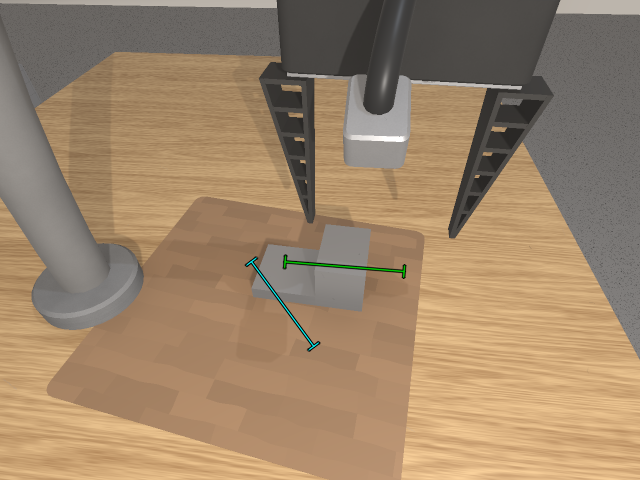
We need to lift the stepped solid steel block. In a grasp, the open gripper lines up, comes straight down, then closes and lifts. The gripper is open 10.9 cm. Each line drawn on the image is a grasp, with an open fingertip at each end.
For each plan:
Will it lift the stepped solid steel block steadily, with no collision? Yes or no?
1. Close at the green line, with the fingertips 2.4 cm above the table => Yes
